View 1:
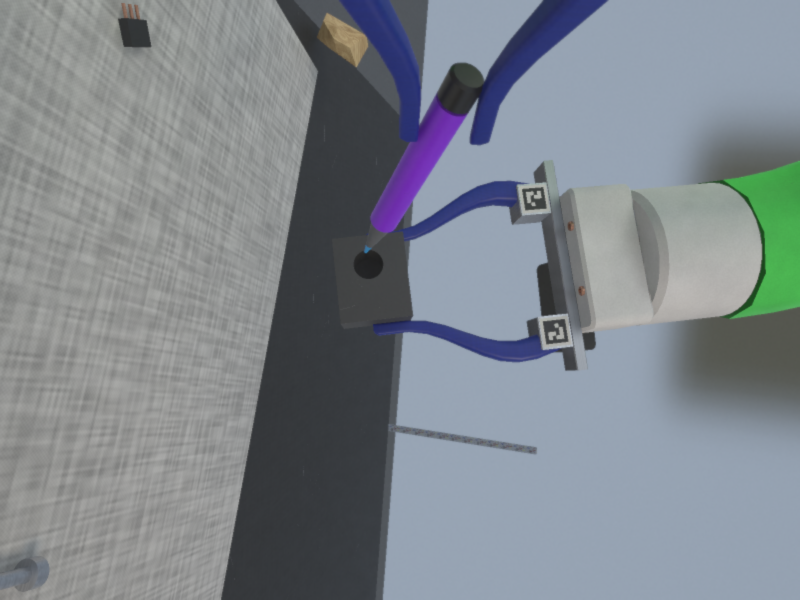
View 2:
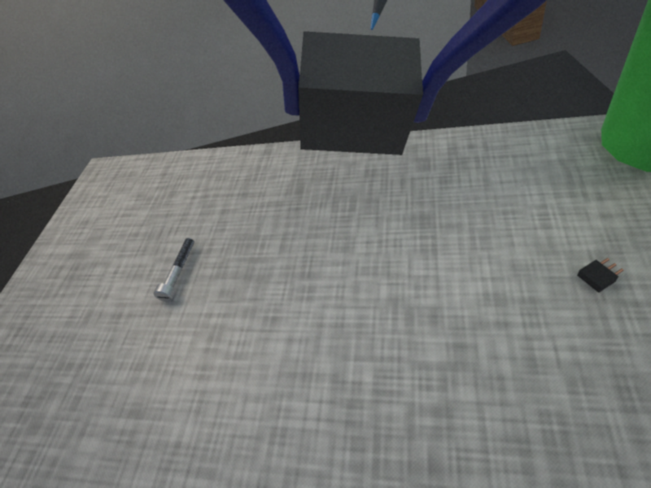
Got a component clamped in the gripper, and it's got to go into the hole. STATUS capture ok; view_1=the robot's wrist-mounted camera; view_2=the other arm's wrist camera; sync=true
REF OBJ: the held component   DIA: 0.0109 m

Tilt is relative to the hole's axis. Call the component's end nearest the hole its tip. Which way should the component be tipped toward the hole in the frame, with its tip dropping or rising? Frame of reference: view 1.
rising
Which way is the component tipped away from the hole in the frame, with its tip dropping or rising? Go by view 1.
dropping
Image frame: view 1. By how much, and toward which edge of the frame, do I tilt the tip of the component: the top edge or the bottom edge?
16° toward the top edge
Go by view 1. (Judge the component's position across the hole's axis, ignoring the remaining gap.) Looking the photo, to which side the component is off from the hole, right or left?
Left
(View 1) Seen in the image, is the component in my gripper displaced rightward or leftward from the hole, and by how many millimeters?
Leftward, 0.8 mm
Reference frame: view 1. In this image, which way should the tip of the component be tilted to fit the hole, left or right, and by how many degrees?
Right, 17 degrees
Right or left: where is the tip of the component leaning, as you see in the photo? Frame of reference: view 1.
left
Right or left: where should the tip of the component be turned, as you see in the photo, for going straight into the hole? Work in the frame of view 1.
right
